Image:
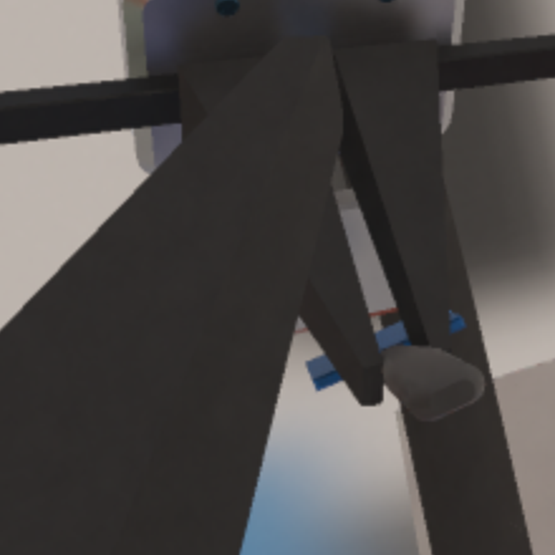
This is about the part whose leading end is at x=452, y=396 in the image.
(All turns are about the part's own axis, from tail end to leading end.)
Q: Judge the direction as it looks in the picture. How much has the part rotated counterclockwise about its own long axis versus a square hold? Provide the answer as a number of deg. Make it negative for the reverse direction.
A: 12
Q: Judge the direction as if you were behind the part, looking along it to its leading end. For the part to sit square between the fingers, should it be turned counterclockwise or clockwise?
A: Counterclockwise
